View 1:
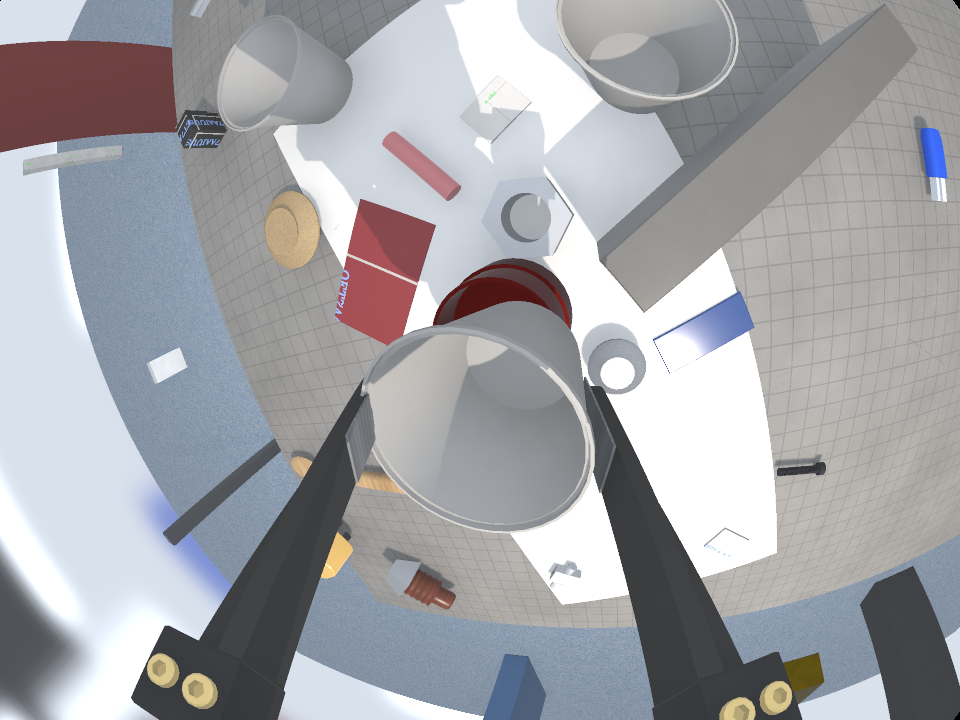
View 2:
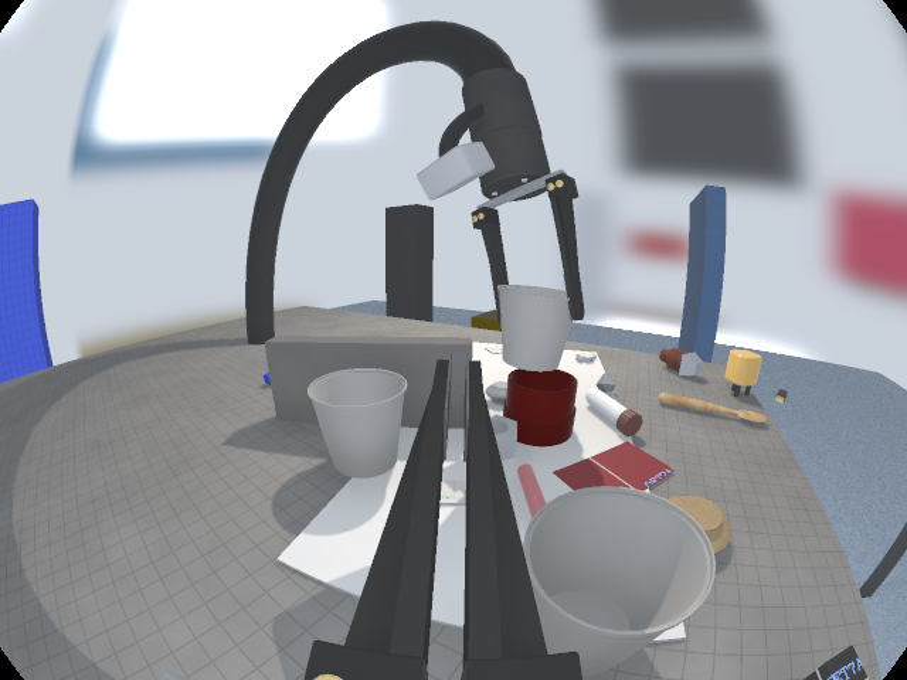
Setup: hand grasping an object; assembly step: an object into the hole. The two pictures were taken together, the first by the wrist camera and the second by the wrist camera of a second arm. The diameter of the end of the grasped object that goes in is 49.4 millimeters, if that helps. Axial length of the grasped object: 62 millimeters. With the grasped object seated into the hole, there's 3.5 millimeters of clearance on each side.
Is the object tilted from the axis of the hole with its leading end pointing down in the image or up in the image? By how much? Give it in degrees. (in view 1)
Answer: up, 1.7 degrees

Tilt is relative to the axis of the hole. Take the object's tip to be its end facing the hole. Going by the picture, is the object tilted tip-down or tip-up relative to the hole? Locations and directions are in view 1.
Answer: tip-up

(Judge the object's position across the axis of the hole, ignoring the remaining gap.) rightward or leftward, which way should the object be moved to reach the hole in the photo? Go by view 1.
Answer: leftward

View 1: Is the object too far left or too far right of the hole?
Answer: right

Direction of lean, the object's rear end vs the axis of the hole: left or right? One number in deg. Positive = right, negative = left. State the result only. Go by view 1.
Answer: -2.9

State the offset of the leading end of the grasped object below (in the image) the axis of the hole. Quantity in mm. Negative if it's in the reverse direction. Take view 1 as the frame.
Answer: 0.8

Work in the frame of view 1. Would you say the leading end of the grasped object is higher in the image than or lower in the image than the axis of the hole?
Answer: lower
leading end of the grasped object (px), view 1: (520, 358)
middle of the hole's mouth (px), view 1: (493, 343)
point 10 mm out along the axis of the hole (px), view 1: (487, 351)
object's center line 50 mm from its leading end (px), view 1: (479, 425)
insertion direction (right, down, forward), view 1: [0.30, -0.38, 0.88]
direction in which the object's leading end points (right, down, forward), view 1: [0.34, -0.40, 0.85]
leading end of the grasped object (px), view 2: (530, 361)
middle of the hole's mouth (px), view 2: (543, 378)
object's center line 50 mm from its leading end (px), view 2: (537, 304)
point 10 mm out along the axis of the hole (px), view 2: (544, 367)
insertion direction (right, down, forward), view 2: [-0.01, 0.97, 0.25]
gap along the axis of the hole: 11.3 mm
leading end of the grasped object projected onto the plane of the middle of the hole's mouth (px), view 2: (529, 373)
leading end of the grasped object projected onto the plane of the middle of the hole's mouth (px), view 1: (525, 349)

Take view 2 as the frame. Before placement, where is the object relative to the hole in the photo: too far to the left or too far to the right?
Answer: It's too far to the left.

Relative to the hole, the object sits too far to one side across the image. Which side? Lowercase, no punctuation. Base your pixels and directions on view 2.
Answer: left
